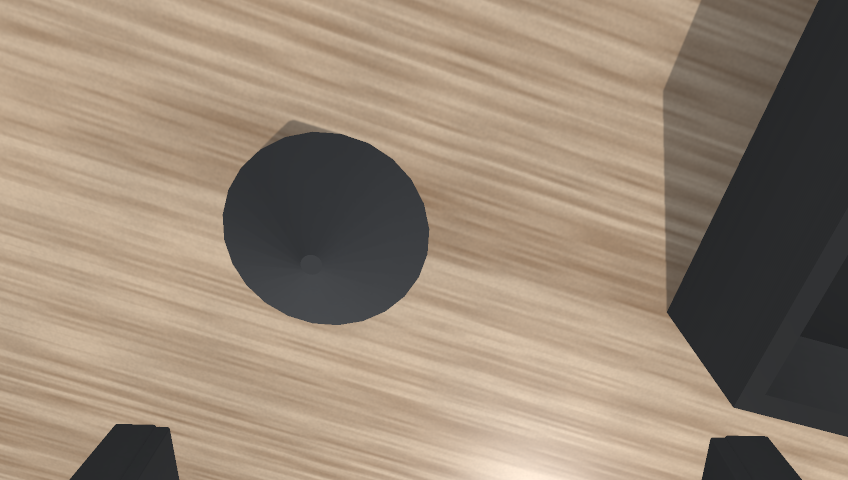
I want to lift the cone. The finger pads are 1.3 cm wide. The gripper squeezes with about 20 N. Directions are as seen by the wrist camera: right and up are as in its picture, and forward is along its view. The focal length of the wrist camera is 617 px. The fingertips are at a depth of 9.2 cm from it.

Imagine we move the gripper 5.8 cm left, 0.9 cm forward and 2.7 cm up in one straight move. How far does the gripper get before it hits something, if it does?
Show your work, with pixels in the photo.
Path of the gripper's tip: [436, 466] to [81, 283]
Height above the table: 5.2 cm to 3.6 cm
Nothing is in the way.
Answer: All the way

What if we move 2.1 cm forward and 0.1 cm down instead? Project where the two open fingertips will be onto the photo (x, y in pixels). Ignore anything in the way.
[223, 425] and [649, 433]

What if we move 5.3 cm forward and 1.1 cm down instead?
[266, 425] and [599, 431]

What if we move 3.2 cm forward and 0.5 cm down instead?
[240, 427] and [629, 434]

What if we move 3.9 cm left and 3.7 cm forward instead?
[63, 396] and [434, 403]
